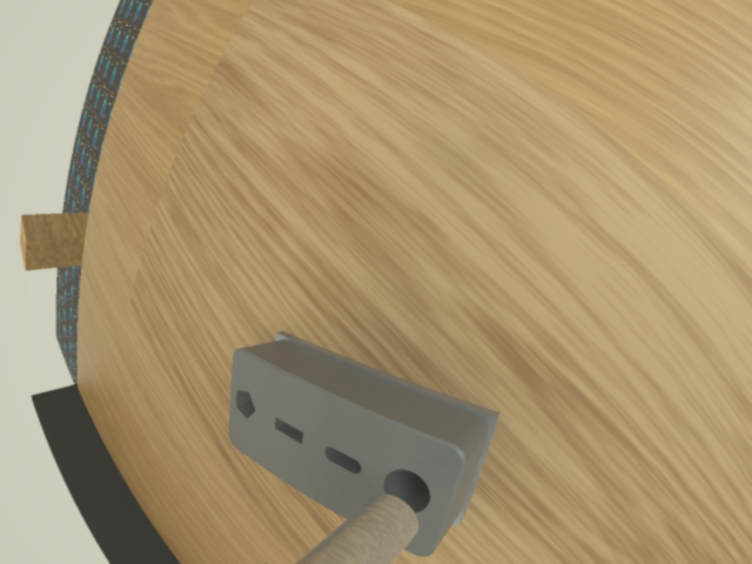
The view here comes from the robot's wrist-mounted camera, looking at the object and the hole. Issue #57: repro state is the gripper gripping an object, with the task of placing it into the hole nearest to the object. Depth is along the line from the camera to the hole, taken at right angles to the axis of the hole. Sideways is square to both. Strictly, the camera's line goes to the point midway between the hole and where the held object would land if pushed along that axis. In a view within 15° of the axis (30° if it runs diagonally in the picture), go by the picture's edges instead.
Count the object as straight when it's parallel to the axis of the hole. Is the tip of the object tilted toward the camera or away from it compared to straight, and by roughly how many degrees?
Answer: Toward the camera, 2°

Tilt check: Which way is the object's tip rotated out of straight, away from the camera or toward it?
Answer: The tip is rotated 2° toward the camera.

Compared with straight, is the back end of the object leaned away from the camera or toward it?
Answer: Away from the camera

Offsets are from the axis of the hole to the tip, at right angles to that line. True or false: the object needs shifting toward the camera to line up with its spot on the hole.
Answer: False

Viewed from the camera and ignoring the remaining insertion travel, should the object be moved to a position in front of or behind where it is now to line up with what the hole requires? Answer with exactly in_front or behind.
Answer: behind

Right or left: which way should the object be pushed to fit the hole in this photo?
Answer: It should be pushed to the left.

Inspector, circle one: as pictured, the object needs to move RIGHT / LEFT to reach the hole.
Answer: Left
